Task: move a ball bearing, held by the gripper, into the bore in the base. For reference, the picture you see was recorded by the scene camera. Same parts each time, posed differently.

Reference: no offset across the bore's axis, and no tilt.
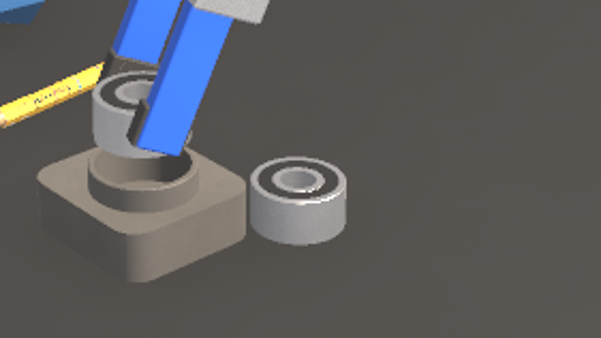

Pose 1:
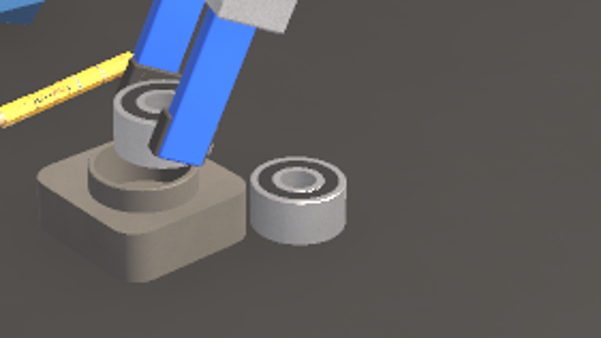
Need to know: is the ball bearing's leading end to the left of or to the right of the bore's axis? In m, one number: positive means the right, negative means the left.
0.0072
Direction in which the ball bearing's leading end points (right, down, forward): [0.01, 0.92, 0.39]

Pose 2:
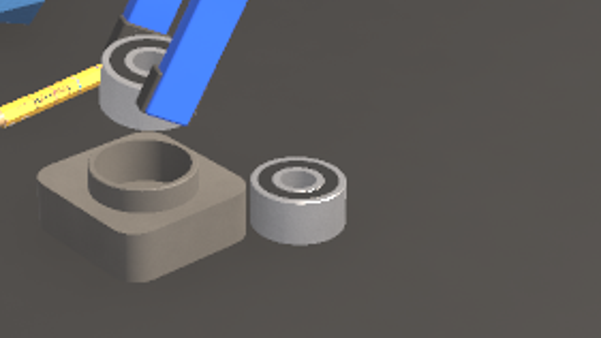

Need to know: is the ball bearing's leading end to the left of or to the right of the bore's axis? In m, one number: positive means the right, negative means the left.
0.0022
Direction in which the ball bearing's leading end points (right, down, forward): [-0.06, 0.86, 0.51]

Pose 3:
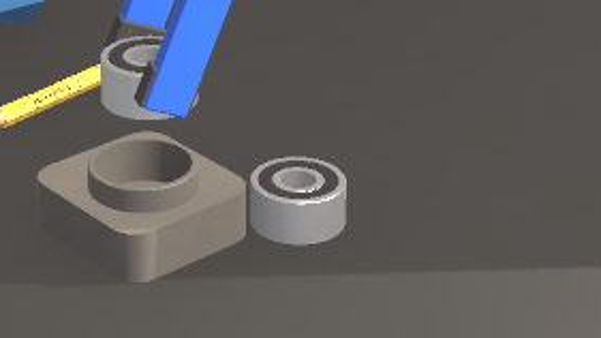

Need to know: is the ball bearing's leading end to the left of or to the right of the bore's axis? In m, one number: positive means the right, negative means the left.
0.0028
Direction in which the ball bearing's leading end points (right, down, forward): [0.02, 0.92, 0.38]

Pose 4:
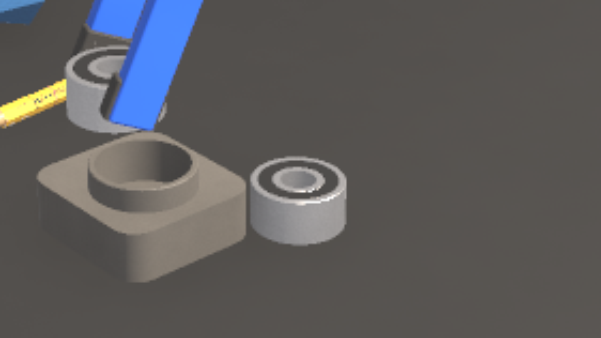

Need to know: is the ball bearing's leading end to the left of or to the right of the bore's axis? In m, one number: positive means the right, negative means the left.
-0.0089
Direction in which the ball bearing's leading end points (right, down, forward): [0.02, 0.92, 0.38]
